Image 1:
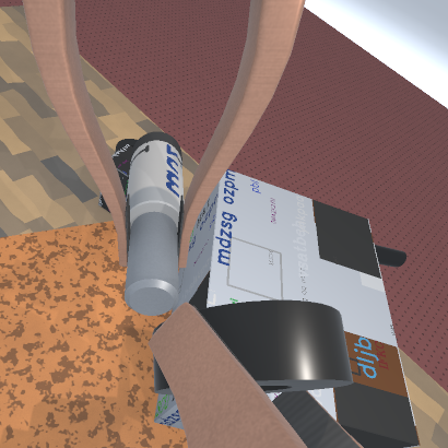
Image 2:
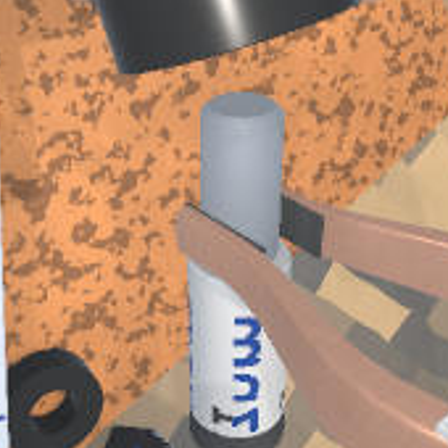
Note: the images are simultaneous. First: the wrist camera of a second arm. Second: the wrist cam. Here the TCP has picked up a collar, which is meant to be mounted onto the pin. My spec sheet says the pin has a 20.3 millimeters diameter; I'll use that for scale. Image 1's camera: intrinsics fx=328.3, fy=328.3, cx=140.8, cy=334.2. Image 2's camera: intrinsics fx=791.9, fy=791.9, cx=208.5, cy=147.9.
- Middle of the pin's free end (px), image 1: (151, 302)
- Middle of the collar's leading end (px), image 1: (239, 329)
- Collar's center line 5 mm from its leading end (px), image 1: (241, 347)
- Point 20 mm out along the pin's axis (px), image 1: (149, 348)
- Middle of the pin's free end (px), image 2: (242, 104)
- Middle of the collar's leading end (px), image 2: (237, 36)
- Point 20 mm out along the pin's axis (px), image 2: (243, 23)
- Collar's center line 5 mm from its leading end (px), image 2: (229, 10)
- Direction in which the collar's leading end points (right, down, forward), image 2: [0.29, 0.93, 0.21]
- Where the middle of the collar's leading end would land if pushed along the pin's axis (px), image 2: (235, 165)
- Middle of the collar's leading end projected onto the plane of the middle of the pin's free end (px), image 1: (229, 259)
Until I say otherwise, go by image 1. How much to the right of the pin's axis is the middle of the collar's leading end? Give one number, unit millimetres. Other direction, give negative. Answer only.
+27
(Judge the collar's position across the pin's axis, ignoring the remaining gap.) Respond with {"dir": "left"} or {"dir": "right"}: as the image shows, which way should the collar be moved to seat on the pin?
{"dir": "left"}
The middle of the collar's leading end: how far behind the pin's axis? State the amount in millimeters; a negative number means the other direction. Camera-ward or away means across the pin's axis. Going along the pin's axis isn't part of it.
-18
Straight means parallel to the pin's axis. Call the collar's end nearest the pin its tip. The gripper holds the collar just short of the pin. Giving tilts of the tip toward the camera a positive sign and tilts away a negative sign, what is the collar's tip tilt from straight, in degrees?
+21°
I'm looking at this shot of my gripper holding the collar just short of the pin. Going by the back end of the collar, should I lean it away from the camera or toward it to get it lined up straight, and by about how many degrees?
Toward the camera, 21°
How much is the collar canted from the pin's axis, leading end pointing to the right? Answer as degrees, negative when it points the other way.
-1
